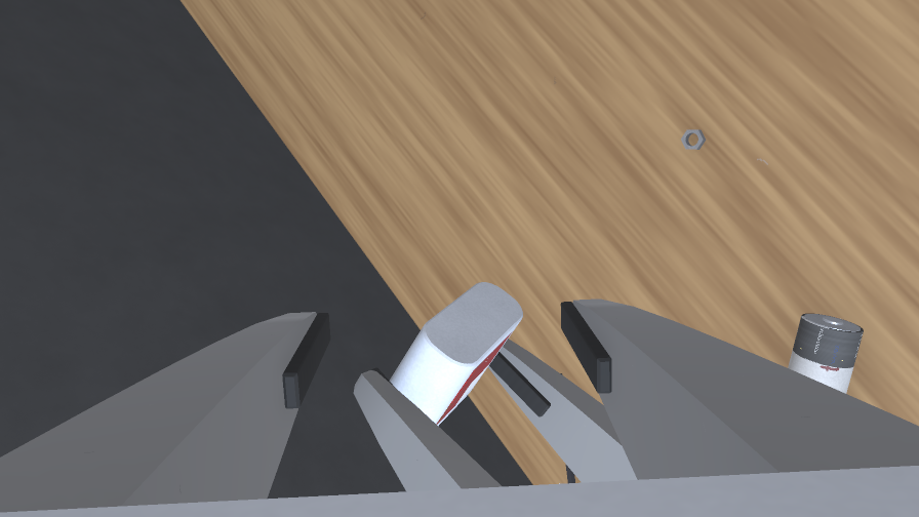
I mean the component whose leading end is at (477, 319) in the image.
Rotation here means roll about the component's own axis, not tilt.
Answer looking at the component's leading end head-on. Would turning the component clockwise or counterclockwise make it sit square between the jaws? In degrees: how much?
Clockwise, 12°
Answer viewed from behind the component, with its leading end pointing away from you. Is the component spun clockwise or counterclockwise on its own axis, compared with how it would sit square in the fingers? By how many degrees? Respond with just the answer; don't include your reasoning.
Clockwise, 12°
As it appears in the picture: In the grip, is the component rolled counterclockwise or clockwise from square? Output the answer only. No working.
Counterclockwise
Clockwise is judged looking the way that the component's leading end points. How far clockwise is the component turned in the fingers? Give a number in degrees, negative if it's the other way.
12
